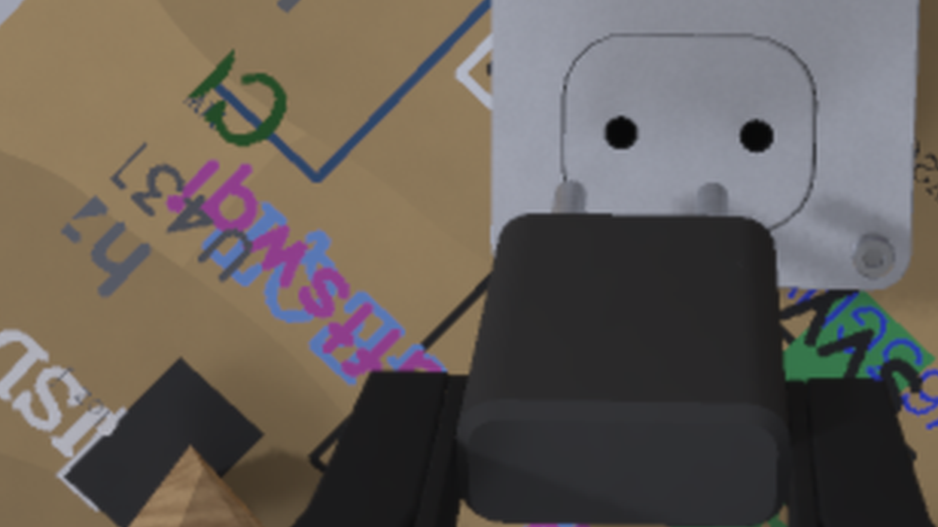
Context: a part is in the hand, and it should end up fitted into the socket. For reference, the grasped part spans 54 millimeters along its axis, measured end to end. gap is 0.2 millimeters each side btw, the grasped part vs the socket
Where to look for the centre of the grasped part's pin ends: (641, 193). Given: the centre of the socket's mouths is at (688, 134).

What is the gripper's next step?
Swing the part's rear end 3 degrees left and 13 degrees towards the camera, pivoting on its leading end. Shift the part 5 mm right and 6 mm towards the camera. Then slide it straight in.
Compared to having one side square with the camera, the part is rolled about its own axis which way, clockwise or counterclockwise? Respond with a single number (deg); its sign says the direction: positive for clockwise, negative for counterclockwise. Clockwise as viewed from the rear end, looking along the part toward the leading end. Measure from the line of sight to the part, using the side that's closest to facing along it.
-3
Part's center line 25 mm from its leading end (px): (634, 305)
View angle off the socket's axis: 16 degrees
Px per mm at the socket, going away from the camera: 7.0
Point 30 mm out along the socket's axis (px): (682, 203)
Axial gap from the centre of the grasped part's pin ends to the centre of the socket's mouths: 10 mm
